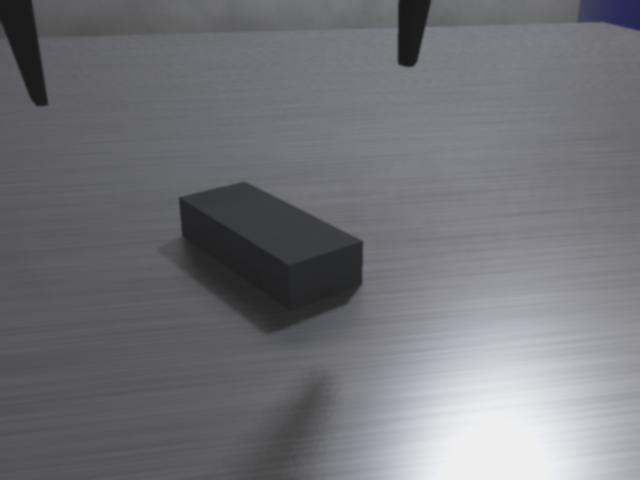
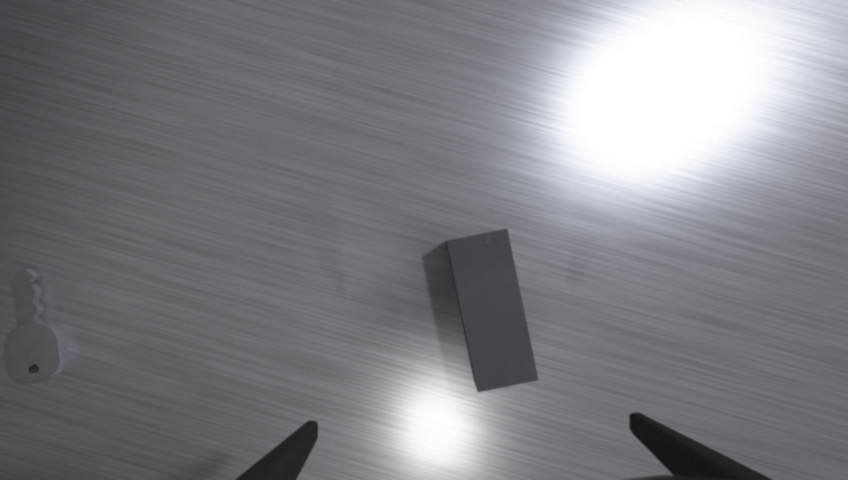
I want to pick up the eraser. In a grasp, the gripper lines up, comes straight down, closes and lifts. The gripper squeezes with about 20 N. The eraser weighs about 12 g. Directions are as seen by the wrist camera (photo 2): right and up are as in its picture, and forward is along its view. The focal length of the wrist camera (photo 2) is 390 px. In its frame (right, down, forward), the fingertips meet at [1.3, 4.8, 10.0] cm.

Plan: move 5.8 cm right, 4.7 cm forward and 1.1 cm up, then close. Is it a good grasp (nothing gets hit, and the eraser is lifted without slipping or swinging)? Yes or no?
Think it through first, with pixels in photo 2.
Open fingertips: [505, 339] and [718, 333]
Their height above the table: 0.7 cm
Way in: a finger hits the eraser at [507, 346].
Answer: No

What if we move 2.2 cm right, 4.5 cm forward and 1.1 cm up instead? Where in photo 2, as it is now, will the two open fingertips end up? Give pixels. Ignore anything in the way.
[410, 341] and [625, 335]

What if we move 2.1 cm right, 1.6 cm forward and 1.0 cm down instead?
[401, 436] and [670, 430]

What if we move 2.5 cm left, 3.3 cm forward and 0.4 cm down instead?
[271, 393] and [504, 387]

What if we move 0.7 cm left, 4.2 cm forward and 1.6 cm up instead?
[329, 330] and [548, 324]

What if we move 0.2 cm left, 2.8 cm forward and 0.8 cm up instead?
[335, 363] and [577, 356]

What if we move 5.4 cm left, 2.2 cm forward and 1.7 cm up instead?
[163, 340] and [418, 333]

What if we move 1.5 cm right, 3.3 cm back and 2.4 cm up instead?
[354, 384] and [818, 372]
